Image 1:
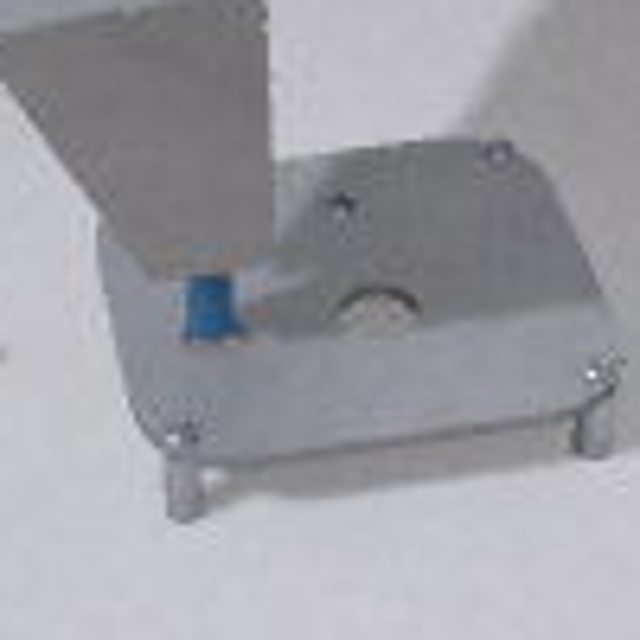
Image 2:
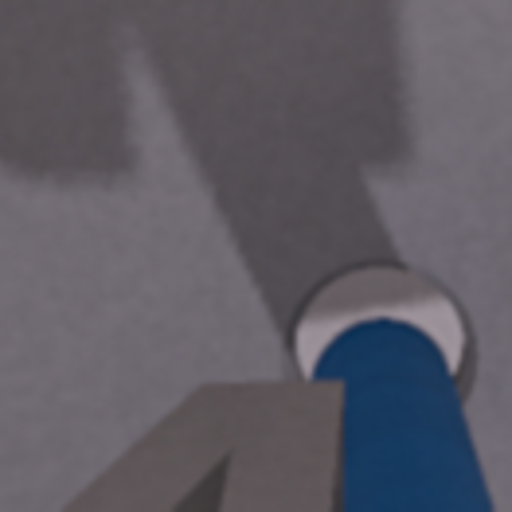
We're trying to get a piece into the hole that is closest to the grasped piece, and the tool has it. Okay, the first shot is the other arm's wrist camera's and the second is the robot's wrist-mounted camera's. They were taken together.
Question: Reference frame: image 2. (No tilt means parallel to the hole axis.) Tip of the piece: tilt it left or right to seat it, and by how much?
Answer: Right by 4°
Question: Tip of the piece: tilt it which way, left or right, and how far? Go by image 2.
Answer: 4° to the right
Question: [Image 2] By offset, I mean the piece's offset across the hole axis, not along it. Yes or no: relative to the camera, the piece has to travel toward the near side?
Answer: Yes
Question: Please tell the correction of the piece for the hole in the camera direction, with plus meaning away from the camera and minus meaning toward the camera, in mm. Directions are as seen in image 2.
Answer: -0.7 mm
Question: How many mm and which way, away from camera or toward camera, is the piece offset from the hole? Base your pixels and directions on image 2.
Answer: 0.7 mm away from the camera.
